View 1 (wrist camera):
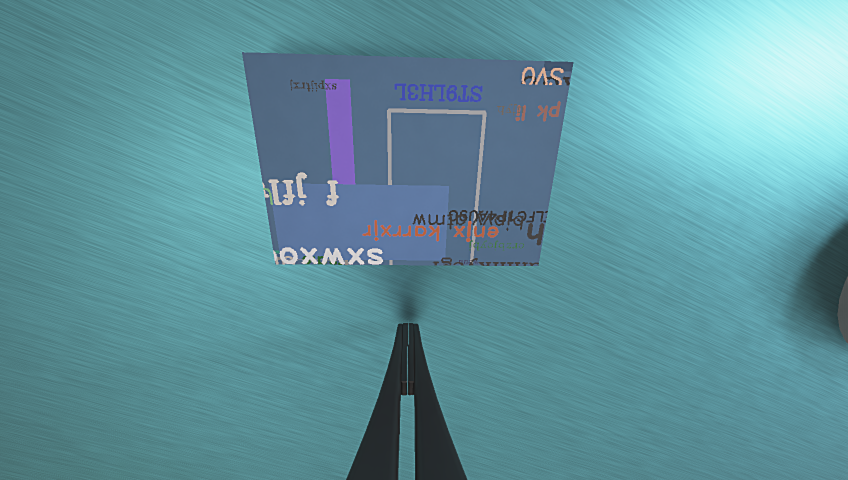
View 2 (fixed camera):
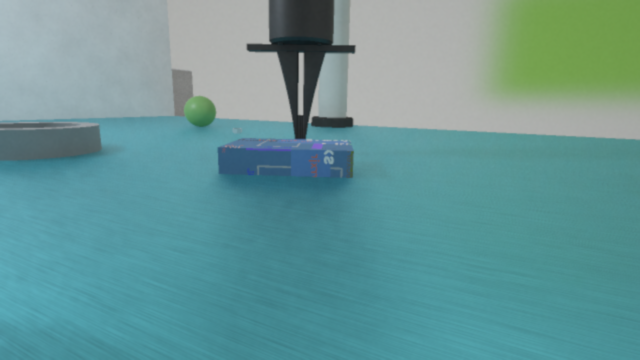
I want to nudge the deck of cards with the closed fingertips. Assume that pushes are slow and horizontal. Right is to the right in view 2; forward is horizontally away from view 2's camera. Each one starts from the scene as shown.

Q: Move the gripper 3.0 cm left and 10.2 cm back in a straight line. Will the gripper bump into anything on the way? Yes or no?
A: Yes

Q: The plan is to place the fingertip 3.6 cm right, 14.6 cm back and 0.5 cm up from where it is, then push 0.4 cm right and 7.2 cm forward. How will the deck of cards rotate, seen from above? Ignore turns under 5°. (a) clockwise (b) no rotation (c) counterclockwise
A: c

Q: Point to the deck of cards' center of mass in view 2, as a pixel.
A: (291, 155)

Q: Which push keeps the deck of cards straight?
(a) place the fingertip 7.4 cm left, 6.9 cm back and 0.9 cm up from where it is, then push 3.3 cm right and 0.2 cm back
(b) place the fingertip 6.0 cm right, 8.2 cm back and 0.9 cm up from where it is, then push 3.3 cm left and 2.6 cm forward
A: (a)

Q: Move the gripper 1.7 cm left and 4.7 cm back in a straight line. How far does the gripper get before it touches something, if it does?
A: About 3.7 cm

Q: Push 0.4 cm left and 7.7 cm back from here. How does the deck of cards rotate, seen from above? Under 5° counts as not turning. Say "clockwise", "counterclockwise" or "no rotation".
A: no rotation

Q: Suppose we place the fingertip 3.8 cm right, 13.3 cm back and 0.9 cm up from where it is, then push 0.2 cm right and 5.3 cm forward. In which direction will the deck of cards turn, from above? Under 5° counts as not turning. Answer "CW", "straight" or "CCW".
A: CCW

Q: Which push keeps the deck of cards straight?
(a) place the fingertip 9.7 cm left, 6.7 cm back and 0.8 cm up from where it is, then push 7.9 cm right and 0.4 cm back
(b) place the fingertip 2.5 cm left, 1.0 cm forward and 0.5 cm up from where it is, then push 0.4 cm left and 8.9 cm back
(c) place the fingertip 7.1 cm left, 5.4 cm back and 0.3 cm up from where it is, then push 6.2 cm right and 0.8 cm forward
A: (a)

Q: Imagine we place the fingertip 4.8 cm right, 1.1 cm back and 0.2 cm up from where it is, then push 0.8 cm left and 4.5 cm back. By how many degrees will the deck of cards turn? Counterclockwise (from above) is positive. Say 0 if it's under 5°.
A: -14

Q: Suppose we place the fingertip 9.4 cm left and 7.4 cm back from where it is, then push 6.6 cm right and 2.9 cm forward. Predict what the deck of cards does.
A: It slides, and turns clockwise by about 20° (seen from above).

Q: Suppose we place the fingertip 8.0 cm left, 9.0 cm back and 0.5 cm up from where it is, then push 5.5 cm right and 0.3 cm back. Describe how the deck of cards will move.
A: It slides, and turns counterclockwise by about 15° (seen from above).
